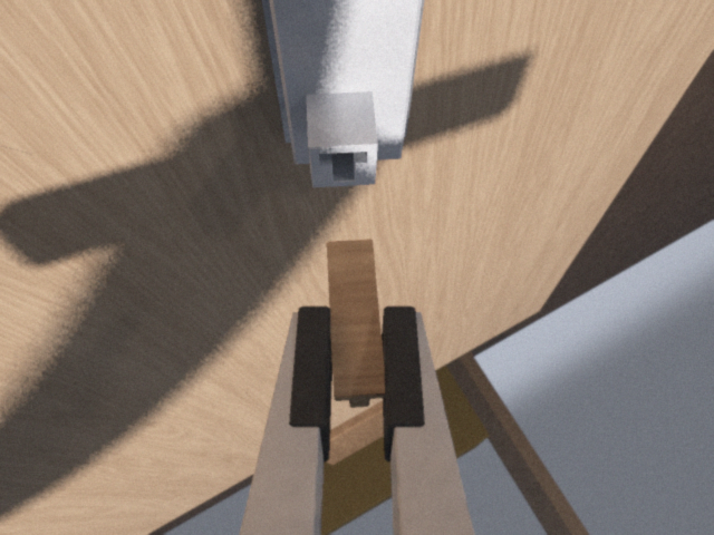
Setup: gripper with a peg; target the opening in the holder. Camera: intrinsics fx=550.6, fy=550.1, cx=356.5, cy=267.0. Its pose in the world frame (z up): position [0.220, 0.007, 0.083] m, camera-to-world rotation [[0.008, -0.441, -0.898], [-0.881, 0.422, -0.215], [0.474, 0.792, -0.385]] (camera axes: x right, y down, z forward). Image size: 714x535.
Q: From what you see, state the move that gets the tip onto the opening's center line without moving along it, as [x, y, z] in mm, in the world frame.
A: [-0.7, 0.0, 0.0]

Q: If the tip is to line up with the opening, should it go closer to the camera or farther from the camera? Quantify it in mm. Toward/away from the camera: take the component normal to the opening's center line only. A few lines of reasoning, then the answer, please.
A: Tip at (349, 250), opening at (343, 167)
Gap along the axis ≈ 25.2 mm
Pushed straight in, it lands at (343, 166)
Its miss has a component of 1.6 px closer to the camera
Scale that way ≈ 2.28 px/mm
Offset = 1.6 / 2.28 = 0.7 mm
Answer: farther, 0.7 mm

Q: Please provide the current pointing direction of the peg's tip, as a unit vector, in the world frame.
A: [0.00, -0.41, -0.91]

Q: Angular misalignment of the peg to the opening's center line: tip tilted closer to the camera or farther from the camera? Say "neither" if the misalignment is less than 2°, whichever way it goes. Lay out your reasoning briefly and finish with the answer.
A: If it were straight, the peg would be seen about 62° from end-on
It's seen about 62° from end-on
Its tail end leans 62 - 62 = 0°
Answer: neither

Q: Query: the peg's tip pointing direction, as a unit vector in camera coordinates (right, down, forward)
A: [-0.07, -0.90, 0.44]
